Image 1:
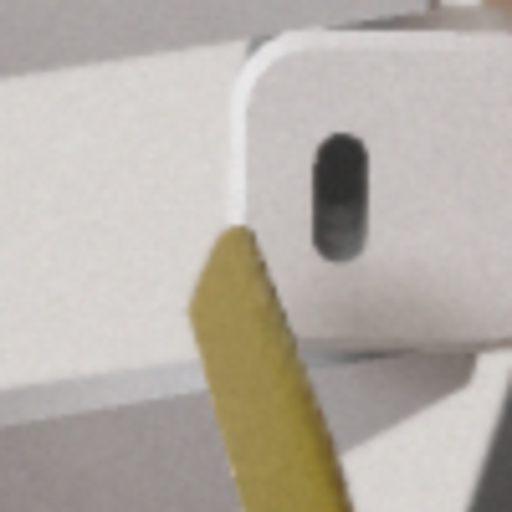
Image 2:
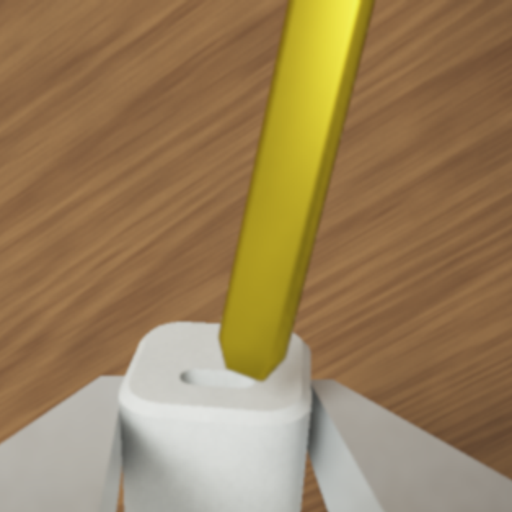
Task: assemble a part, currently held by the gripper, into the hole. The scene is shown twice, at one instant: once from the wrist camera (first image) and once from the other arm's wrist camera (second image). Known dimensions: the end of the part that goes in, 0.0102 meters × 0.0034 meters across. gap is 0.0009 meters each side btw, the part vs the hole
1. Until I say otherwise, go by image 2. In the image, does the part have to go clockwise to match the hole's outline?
No.

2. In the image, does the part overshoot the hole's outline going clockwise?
Yes.

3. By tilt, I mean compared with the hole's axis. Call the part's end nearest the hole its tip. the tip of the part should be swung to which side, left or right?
right

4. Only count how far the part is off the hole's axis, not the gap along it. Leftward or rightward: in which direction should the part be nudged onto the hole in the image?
Leftward

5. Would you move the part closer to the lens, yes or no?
No

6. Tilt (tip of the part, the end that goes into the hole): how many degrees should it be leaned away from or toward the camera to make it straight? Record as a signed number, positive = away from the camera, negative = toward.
8°

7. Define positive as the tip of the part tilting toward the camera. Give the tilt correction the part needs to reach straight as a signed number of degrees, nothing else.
-8

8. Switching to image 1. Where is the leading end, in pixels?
(217, 262)

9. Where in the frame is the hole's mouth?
(340, 198)

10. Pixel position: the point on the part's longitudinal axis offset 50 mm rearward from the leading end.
(294, 496)

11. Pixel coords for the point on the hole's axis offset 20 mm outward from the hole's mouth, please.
(342, 235)

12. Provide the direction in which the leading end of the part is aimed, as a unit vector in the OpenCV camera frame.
[-0.14, -0.49, 0.86]

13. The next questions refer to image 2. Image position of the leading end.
(245, 373)

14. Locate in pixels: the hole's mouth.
(217, 378)

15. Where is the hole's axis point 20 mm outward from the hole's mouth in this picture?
(220, 255)

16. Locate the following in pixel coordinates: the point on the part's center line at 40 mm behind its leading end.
(317, 59)

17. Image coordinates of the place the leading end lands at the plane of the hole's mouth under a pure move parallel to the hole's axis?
(243, 418)

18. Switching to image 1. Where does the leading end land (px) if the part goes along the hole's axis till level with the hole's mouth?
(220, 248)
